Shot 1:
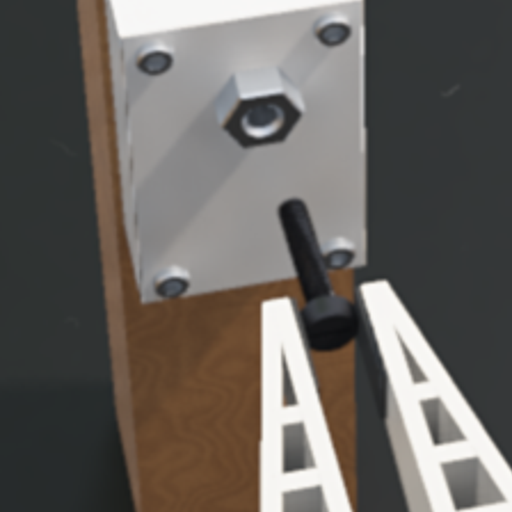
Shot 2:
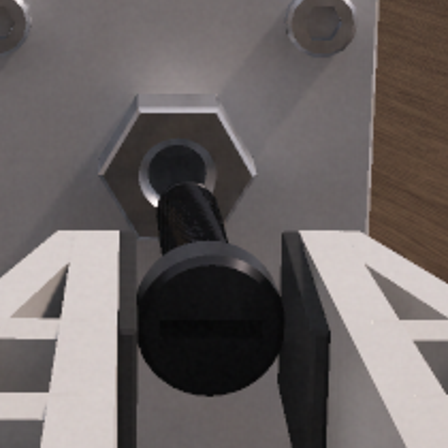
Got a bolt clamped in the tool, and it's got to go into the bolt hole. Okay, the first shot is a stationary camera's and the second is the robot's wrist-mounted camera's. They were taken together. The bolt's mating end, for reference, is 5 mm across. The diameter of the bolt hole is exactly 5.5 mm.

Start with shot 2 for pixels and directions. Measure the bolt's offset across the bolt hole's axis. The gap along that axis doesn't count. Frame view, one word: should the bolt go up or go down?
down

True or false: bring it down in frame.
True

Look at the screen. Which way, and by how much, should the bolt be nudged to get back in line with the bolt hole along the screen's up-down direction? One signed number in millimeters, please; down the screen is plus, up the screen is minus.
+4 mm
